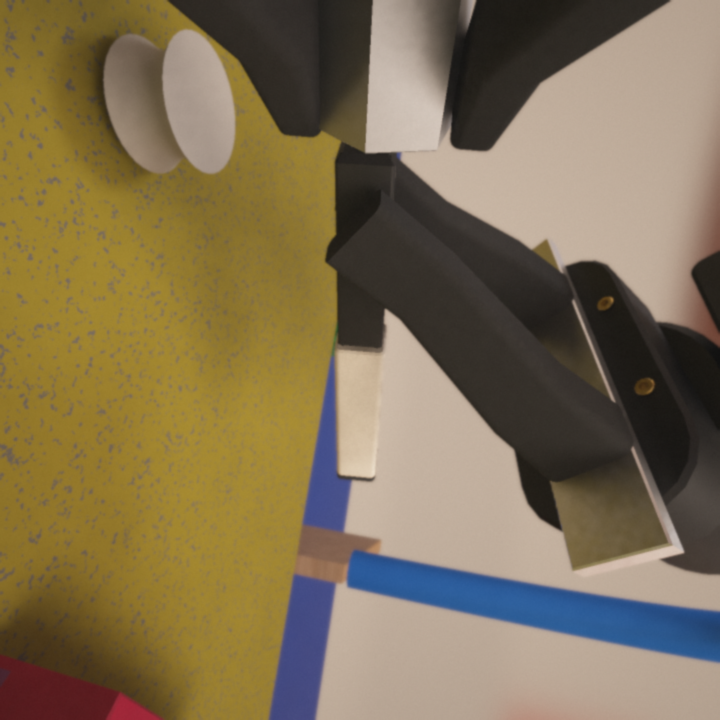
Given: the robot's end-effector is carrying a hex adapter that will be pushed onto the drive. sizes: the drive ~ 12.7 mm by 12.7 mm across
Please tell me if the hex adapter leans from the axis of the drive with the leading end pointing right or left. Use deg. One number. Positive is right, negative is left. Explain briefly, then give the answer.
Leading end at (386, 128)
10 mm back along its center line: (391, 73)
If it were straight, that would be at (389, 72)
The difference has a component of 1.2 px right
At about 5.28 px/mm, that's 1.2 / 5.28 = 0.2 mm
Its rear end leans asin(0.2 / 10) = 1° that way, so its leading end points left
So: -1
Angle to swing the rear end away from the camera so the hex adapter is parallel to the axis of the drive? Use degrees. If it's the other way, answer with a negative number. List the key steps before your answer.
Leading end at (386, 128)
10 mm back along its center line: (391, 73)
If it were straight, that would be at (389, 72)
The difference has a component of 0.3 px towards the camera
At about 1.43 px/mm, that's 0.3 / 1.43 = 0.2 mm
Its rear end leans asin(0.2 / 10) = 1° that way, so its leading end points away from the camera
So: 1
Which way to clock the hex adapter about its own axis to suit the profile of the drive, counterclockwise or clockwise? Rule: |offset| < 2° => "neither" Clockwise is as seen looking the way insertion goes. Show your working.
Across its leading end, its midline runs from (331, 119) to (444, 138)
Matched to the drive, that would run from (328, 123) to (445, 133)
So it's rolled about 13° clockwise
So: counterclockwise
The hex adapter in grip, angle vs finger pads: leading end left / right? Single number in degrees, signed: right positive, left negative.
0
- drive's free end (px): (367, 145)
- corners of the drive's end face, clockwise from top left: (345, 134), (393, 137), (391, 156), (339, 153)
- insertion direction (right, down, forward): [-0.02, 0.71, 0.71]
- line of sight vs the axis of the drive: 70°
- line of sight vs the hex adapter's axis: 71°
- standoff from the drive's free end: 3.7 mm
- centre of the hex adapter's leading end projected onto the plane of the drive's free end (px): (385, 147)
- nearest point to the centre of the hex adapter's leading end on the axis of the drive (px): (368, 126)
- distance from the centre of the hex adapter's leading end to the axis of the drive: 3.9 mm
